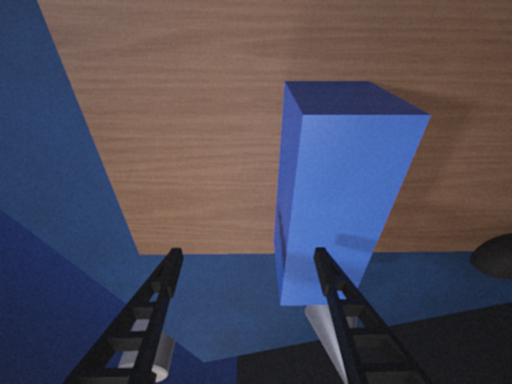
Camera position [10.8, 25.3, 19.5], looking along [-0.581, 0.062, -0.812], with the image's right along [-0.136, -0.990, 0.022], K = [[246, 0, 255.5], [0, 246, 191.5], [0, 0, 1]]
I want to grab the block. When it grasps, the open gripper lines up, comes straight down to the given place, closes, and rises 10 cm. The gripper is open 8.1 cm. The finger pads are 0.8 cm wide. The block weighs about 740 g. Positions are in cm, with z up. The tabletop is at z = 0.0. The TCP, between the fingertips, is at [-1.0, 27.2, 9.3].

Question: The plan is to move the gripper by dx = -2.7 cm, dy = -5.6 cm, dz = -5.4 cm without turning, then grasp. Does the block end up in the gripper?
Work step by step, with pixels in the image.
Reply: Open fingertips: [271, 216] and [366, 216]
Their height above the table: 4.0 cm
Way in: clear.
The fingers overlap it by 3.7 cm from their tips.
Width at the pads: 6.3 cm
Once gripped, the pads press on it head-on.
Weight: about 740 g
Center of mass: [320, 203], 1.3 cm horizontally from the middle of where it's gripped
The pads can hold that.
Answer: Yes

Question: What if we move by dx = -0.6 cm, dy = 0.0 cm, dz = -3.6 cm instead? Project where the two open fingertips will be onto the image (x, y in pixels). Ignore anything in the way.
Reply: [195, 220] and [303, 220]

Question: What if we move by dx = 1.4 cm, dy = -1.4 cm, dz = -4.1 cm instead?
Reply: [208, 193] and [320, 193]

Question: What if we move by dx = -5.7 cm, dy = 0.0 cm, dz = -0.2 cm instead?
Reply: [207, 301] and [313, 300]
